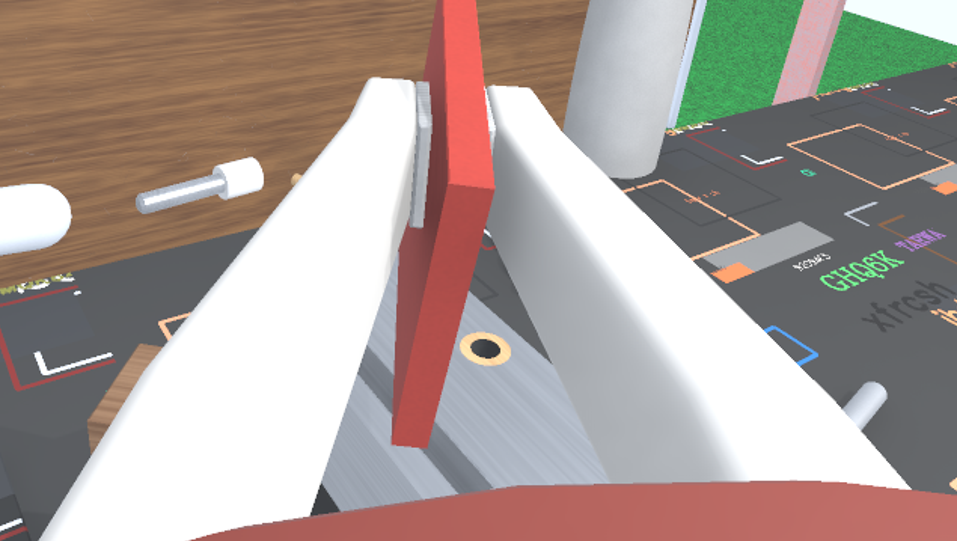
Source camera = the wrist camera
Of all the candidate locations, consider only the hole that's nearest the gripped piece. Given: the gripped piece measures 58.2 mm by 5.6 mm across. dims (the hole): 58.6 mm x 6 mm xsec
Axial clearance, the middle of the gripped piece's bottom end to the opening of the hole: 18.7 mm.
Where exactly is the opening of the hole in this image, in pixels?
(386, 385)

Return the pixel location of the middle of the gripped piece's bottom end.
(411, 308)

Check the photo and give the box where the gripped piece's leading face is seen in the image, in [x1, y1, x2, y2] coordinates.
[390, 204, 427, 449]

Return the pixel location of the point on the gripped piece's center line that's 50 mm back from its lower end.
(461, 71)

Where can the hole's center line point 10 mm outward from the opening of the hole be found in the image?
(390, 344)

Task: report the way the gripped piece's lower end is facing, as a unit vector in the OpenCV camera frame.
[-0.15, 0.79, 0.60]

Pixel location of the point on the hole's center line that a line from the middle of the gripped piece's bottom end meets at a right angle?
(394, 306)

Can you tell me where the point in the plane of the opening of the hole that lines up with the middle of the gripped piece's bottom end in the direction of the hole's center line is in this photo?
(403, 387)

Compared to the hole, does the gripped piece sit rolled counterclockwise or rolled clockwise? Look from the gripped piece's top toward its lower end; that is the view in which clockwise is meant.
clockwise

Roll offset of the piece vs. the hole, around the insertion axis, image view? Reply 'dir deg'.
cw 33

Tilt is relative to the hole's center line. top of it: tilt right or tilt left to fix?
left

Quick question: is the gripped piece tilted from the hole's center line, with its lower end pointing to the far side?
yes

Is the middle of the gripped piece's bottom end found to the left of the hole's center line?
no

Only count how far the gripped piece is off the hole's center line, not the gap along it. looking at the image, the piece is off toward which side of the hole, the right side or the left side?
the right side
